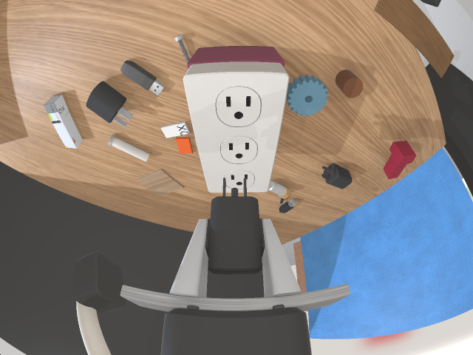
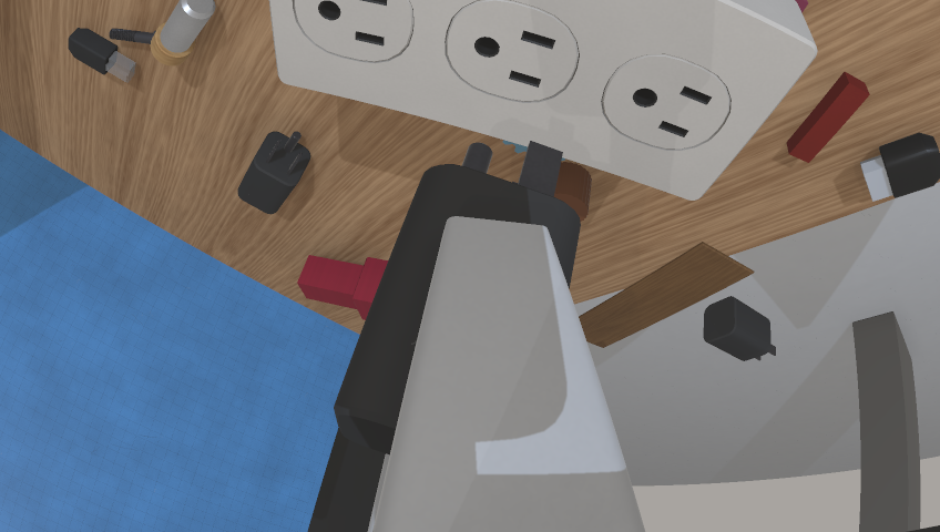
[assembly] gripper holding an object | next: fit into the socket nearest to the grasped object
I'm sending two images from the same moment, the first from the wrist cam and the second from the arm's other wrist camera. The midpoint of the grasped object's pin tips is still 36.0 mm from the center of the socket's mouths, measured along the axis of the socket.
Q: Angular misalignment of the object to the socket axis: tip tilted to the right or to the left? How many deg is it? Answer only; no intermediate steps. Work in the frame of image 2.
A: 2.0° right
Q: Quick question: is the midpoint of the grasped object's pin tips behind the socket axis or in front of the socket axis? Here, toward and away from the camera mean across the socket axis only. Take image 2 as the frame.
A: In front
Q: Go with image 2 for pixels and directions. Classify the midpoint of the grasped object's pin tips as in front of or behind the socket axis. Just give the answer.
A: In front
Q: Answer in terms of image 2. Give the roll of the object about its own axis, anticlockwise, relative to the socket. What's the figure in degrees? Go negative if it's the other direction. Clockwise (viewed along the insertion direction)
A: -1.5
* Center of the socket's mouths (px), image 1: (239, 151)
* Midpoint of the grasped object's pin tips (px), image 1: (234, 184)
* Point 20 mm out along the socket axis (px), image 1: (239, 170)
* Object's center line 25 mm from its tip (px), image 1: (234, 220)
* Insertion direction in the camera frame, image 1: [-0.01, -0.79, 0.61]
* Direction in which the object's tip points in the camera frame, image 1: [-0.01, -0.81, 0.58]
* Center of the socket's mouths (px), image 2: (510, 53)
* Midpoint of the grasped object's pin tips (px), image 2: (510, 159)
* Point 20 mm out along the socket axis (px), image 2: (494, 107)
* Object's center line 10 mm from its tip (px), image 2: (498, 199)
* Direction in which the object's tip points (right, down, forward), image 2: [0.25, -0.83, 0.49]
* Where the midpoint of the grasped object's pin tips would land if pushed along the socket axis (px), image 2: (536, 50)
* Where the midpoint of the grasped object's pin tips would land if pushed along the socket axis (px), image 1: (234, 146)
